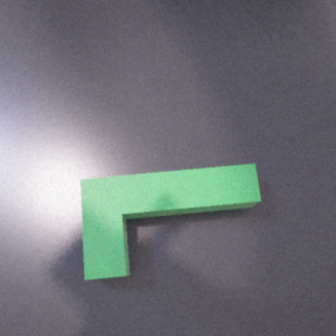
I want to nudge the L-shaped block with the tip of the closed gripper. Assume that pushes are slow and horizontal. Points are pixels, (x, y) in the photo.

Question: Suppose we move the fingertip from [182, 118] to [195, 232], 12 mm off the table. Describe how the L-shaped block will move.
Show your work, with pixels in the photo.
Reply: In the photo, it goes mostly down.
The center of mass is at [154, 207].
The push's line passes right of the center of mass.
Pushing down, right of the center of mass, turns it clockwise.
Answer: It slides, and turns clockwise by about 40° (seen from above).
